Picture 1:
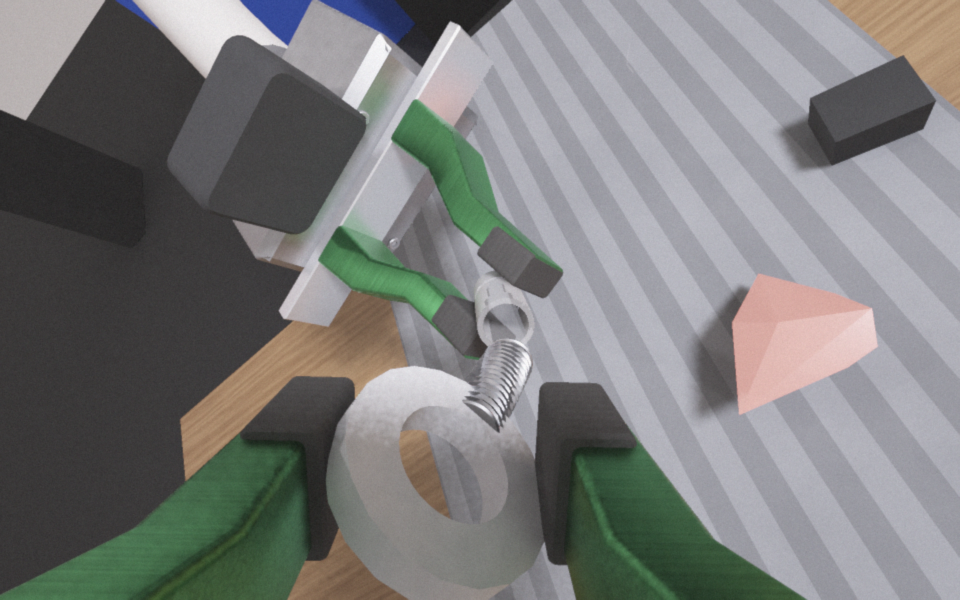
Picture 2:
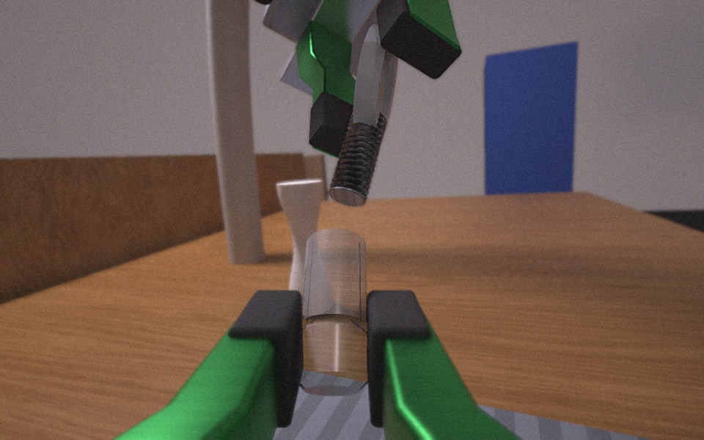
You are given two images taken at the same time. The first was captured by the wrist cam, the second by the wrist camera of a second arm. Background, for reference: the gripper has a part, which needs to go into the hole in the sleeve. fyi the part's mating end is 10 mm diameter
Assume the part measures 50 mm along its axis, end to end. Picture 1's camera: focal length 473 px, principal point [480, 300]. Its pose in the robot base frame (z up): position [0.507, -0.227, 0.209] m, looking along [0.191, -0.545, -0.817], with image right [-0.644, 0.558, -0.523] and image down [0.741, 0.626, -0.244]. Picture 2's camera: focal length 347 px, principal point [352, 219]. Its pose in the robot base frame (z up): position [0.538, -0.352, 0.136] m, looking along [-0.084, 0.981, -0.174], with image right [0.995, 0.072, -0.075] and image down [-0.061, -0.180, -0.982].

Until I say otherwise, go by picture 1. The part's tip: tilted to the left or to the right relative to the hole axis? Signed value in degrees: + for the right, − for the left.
21

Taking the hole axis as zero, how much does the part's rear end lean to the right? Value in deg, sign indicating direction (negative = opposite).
-21

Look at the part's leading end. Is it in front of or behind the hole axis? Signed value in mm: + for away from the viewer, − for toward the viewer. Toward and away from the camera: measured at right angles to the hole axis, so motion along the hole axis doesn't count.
2.0

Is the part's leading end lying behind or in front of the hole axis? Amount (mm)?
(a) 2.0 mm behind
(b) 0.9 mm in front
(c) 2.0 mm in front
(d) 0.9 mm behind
a
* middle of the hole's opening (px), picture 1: [505, 325]
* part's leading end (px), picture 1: [509, 359]
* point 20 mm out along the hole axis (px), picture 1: [516, 361]
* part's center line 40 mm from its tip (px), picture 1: [426, 501]
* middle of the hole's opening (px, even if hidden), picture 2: [336, 245]
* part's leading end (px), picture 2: [346, 198]
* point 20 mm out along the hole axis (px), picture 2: [338, 177]
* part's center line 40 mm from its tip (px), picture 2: [381, 73]
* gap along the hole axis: 13.9 mm
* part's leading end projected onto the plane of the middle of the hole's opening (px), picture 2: [346, 247]
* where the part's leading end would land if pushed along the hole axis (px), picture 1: [503, 334]

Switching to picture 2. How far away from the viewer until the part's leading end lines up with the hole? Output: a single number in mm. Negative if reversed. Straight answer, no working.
-0.7

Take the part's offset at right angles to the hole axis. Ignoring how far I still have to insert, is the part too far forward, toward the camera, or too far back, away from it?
It's too far back.
